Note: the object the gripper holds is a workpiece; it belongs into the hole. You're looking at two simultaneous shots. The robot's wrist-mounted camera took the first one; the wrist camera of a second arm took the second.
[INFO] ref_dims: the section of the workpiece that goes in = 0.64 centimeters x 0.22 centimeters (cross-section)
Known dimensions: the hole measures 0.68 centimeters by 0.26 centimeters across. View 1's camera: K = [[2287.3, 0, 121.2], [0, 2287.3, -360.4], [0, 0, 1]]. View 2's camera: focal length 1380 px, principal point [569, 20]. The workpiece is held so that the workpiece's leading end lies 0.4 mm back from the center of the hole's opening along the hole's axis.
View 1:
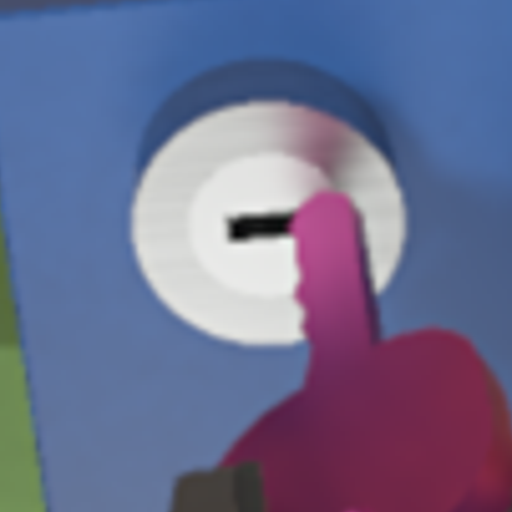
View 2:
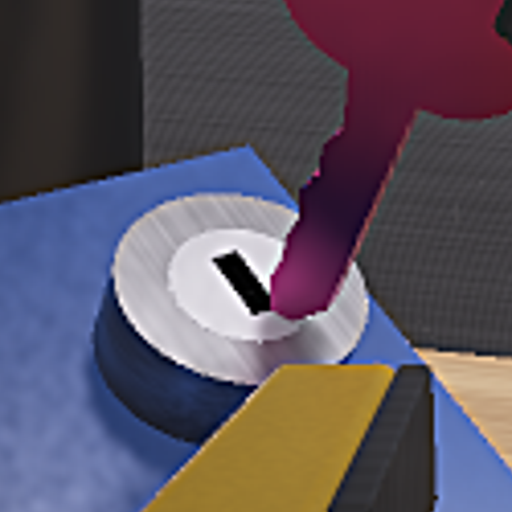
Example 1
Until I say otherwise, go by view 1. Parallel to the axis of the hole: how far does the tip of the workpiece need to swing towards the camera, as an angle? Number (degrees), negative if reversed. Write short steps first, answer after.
If it were straight, the workpiece would be seen about 30° from end-on
It's seen about 29° from end-on
Its back end leans 30 - 29 = 1° towards the camera, so its tip points away from the camera
So: 1
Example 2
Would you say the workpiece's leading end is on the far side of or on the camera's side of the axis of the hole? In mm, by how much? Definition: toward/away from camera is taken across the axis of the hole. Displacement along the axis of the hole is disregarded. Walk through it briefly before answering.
View 1: tip at [318, 206], hole at [268, 225]
View 2: tip at [287, 308], hole at [244, 283]
Let g be the gap along the axis, d the offset away from view 1's camera, and s the offset to the right in view 1
s ≈ 4.0 mm
In view 1 it looks -1.2 mm out along the axis: 0.51 g + 0.86 d - 0.02 s = -1.2
In view 2 it looks -0.9 mm out along the axis: 0.72 g - 0.5 d - 0.49 s = -0.9
Solving: g = 0.4 mm, d = -1.5 mm
So: camera's side, 1.5 mm
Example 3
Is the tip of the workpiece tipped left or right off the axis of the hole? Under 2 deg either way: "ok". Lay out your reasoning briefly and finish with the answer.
Tip at [318, 206]
30 mm back along its center line: [346, 434]
If it were straight, that would be at [345, 441]
The difference has a component of 2.0 px right
At about 15.31 px/mm, that's 2.0 / 15.31 = 0.1 mm
Its back end leans asin(0.1 / 30) = 0° that way
So: ok
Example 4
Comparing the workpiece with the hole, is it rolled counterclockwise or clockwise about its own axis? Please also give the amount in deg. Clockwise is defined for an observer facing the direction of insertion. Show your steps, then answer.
Across its tip, its midline runs from [308, 212] to [328, 200]
Matched to the hole, that would run from [306, 207] to [330, 205]
So it's rolled about 28° counterclockwise
So: counterclockwise, 28 deg
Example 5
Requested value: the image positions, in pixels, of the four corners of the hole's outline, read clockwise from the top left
[223, 215], [309, 207], [313, 236], [227, 244]
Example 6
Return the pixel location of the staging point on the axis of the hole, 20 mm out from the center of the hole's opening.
[279, 374]
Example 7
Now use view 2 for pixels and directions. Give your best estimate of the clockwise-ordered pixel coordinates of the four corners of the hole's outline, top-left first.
[210, 258], [236, 251], [279, 307], [253, 316]
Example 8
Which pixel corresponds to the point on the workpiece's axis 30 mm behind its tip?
[409, 21]
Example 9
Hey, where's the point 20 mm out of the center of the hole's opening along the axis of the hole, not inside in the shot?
[312, 99]
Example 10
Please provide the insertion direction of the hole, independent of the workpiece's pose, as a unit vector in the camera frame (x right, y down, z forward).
[-0.37, 0.79, 0.49]
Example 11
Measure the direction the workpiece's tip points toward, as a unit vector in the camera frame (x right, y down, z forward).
[-0.39, 0.79, 0.48]
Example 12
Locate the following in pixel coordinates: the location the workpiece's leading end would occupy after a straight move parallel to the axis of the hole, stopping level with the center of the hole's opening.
[286, 312]
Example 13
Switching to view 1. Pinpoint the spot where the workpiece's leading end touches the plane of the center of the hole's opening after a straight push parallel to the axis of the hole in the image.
[318, 203]
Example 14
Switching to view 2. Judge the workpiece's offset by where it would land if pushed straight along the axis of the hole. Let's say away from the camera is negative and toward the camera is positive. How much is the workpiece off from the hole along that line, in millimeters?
+1.6 mm
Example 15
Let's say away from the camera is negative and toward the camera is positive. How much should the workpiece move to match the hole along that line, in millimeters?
-1.6 mm
